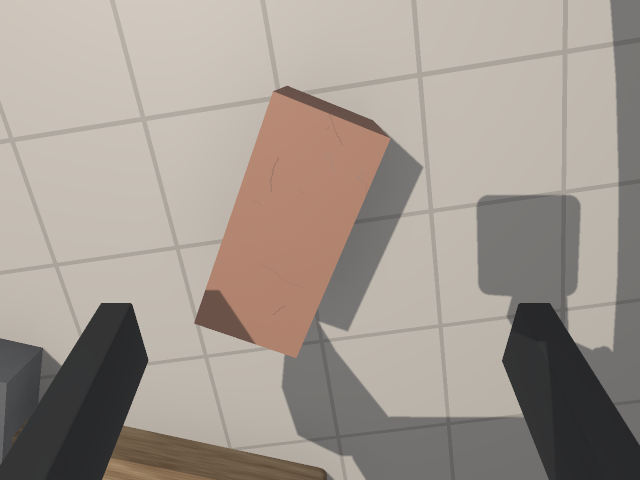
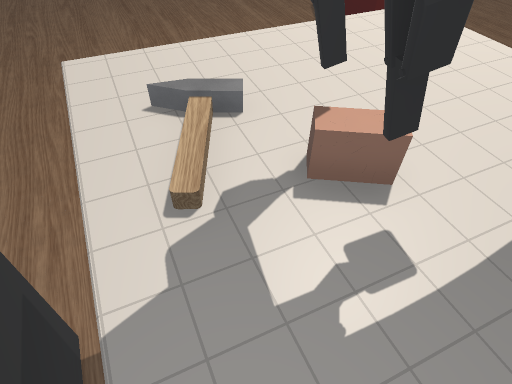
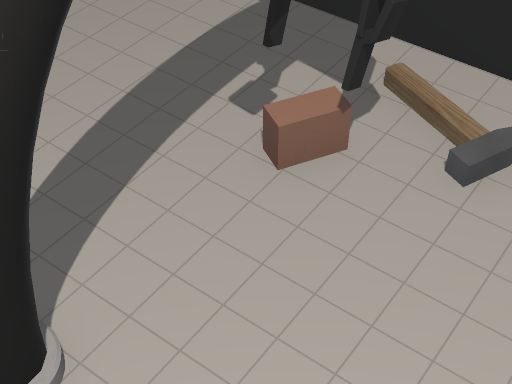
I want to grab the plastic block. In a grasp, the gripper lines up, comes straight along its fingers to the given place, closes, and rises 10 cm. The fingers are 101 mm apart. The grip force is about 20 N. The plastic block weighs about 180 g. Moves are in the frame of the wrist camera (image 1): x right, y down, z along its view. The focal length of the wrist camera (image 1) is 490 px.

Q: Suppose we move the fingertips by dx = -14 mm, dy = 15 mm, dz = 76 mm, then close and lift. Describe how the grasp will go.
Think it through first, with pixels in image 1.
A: Open fingertips: (172, 335) and (408, 335)
Their height above the table: 31 mm
Way in: clear.
The fingers overlap it by 10 mm from their tips.
They only catch its edge, so the first finger pushes it aside.
Answer: A finger catches its edge, and pushes it aside.

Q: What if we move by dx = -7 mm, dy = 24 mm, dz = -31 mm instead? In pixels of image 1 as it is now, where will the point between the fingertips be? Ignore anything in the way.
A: (294, 473)

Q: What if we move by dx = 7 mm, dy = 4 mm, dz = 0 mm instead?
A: (351, 348)

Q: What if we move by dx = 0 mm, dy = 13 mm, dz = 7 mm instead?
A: (324, 374)

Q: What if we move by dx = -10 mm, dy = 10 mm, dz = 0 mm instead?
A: (288, 368)
